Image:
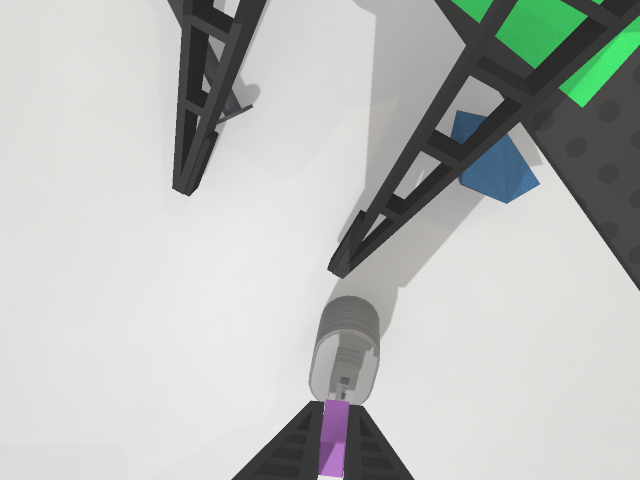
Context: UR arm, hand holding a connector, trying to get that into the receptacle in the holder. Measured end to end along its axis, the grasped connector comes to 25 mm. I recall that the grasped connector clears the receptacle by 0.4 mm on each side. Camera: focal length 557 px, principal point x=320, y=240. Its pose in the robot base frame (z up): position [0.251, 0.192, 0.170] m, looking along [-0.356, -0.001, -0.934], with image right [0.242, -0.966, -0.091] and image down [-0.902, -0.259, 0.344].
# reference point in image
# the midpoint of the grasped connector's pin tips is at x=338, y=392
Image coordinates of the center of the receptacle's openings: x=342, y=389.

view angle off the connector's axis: 39 degrees
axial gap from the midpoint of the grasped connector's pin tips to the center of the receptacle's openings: 2.2 mm
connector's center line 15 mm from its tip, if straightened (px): x=335, y=428
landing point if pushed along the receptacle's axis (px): x=339, y=388
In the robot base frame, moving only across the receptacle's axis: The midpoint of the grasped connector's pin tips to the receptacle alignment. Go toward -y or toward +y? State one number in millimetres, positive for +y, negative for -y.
-1.0
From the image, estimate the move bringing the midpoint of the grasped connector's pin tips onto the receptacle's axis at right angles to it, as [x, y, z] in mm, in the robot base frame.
[0.0, -1.0, 0.0]
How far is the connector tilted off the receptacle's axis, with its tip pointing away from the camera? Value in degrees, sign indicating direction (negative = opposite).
-3
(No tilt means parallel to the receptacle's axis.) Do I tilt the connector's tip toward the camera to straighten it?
No.
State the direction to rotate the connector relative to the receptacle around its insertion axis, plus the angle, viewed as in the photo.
clockwise, 8°
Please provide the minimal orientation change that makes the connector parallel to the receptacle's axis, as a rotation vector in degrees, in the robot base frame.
[0, 4, 0]
